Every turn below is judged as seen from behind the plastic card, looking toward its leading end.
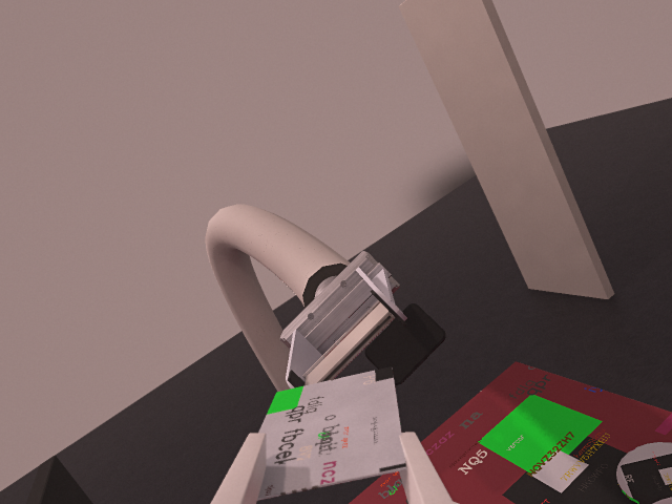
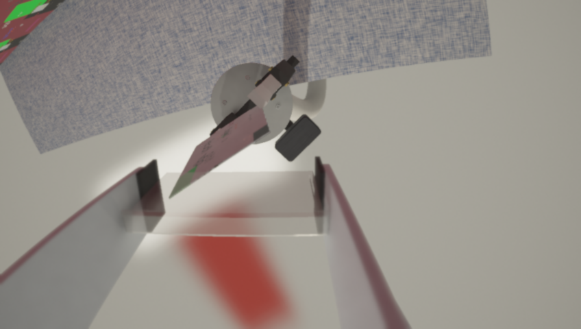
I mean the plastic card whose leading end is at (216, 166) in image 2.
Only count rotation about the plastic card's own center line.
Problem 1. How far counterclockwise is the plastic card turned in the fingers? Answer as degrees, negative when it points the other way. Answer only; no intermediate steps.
14

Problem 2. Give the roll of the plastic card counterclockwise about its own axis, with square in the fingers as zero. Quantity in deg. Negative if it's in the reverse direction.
14
